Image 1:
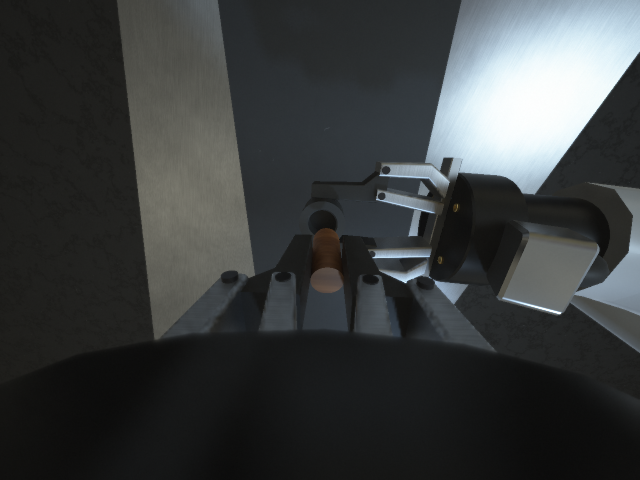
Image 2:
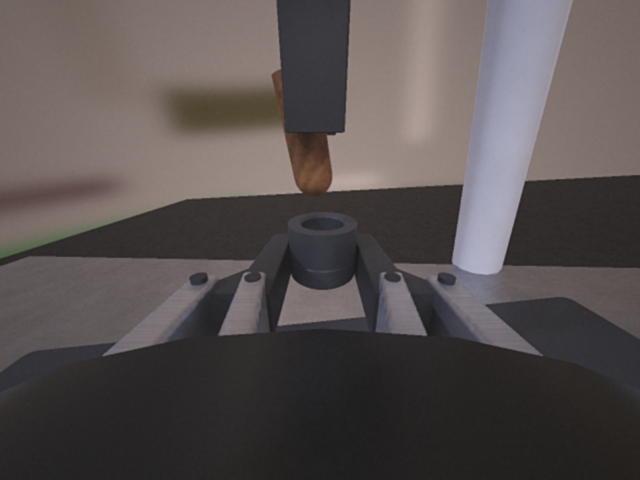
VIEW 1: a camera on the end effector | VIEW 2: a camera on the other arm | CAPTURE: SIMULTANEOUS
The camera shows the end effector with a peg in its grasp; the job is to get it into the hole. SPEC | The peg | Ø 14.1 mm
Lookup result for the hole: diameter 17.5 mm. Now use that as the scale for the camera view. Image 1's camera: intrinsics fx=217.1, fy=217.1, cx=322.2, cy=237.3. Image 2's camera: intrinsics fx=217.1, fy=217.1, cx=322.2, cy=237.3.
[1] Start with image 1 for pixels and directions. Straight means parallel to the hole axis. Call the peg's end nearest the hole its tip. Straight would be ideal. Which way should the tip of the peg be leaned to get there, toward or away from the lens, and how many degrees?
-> Away from the lens, 10°

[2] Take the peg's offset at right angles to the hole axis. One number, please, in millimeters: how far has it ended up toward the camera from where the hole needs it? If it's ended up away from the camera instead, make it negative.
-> -2.2 mm

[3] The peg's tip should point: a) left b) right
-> b

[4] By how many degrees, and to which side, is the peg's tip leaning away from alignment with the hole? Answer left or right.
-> 2 degrees, left

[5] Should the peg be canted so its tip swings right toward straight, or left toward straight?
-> Right

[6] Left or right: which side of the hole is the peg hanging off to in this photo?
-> right

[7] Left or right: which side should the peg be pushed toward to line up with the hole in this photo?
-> left

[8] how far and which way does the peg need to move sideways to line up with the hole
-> 2.9 mm left
